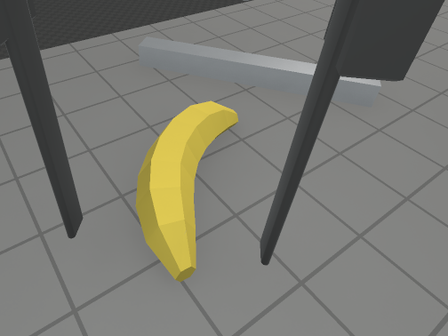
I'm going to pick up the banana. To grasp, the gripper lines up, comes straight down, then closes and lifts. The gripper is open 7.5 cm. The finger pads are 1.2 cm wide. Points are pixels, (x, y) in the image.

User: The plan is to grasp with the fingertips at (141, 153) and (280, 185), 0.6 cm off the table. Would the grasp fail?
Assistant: No
